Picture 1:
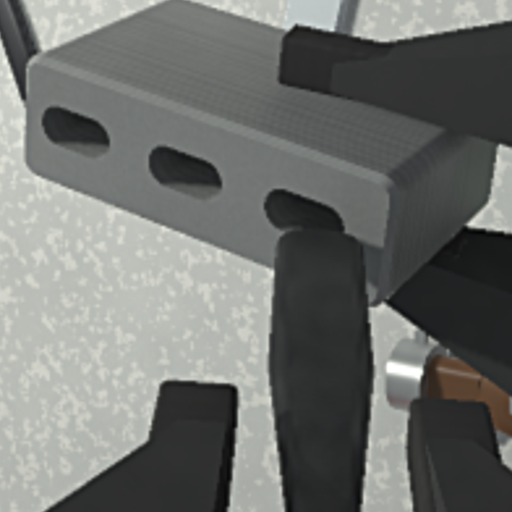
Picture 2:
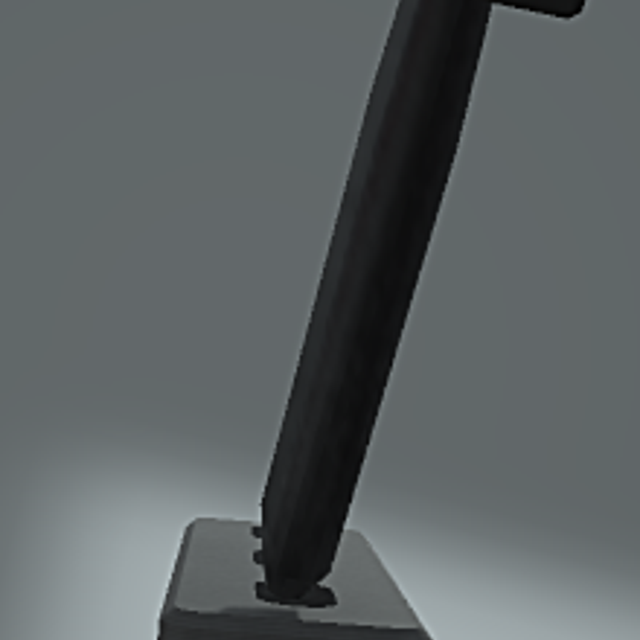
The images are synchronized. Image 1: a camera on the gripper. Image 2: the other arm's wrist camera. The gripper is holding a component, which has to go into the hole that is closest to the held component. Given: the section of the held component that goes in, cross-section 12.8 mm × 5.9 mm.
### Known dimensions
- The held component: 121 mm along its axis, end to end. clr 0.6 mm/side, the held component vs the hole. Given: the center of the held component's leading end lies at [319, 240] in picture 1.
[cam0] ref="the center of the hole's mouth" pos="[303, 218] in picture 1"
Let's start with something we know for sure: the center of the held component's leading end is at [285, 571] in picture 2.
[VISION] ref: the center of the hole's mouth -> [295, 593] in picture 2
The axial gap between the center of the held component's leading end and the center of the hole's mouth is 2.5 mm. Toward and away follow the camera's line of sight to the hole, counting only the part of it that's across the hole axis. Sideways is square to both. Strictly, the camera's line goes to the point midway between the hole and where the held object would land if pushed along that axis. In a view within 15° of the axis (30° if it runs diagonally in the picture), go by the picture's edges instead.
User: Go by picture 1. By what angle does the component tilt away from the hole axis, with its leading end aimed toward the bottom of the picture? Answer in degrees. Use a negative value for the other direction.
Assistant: -16

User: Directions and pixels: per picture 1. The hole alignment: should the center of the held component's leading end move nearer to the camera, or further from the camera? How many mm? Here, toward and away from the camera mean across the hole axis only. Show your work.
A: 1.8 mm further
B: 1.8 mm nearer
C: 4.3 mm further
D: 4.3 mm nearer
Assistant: Picture 1: leading end at [319, 240], hole at [303, 218]
Picture 2: leading end at [285, 571], hole at [295, 593]
Let g be the gap along the axis, d the offset away from picture 1's camera, and s the offset downward in picture 1
s ≈ 4.1 mm
In picture 1 it looks 0.1 mm out along the axis: 0.62 g + 0.79 d - 0.01 s = 0.1
In picture 2 it looks 1.8 mm out along the axis: 0.99 g + 0.09 d - 0.12 s = 1.8
Solving: g = 2.5 mm, d = -1.8 mm
=> A

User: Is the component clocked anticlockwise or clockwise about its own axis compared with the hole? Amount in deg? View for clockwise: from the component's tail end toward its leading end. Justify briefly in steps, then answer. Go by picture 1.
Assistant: Across its leading end, its midline runs from [293, 239] to [345, 242]
Matched to the hole, that would run from [293, 237] to [345, 244]
So it's rolled about 4° anticlockwise
=> Anticlockwise, 4°

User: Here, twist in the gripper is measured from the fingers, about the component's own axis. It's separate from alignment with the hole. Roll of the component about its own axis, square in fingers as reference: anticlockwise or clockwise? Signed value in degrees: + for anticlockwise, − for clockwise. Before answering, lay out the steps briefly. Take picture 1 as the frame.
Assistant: Across its leading end, its midline runs from [293, 239] to [345, 242]
Square in the fingers, that would run from [293, 239] to [345, 242]
So it's rolled about 0°
=> 0

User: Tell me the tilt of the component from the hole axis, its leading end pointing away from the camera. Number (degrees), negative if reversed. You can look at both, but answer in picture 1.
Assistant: 25

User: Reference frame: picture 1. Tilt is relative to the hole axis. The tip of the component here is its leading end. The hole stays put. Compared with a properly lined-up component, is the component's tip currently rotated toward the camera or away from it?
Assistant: The tip is rotated 25° away from the camera.

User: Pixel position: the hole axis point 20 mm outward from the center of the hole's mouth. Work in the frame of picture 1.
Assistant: [232, 271]

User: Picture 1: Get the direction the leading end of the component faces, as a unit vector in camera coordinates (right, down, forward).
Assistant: [0.02, -0.22, 0.98]

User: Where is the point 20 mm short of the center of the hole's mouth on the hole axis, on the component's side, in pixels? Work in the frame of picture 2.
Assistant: [313, 364]

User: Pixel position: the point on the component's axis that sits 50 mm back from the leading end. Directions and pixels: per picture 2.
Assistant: [444, 5]

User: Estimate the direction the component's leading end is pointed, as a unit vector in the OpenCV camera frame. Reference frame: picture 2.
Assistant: [-0.21, 0.86, 0.47]

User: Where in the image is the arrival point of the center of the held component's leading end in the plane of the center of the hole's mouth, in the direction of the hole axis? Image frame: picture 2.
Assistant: [282, 600]

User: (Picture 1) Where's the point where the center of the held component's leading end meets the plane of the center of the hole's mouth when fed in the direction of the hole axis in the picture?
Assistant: [327, 234]

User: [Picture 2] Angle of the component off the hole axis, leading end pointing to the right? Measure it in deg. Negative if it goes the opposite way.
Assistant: -9

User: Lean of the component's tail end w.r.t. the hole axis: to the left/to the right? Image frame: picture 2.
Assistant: Right
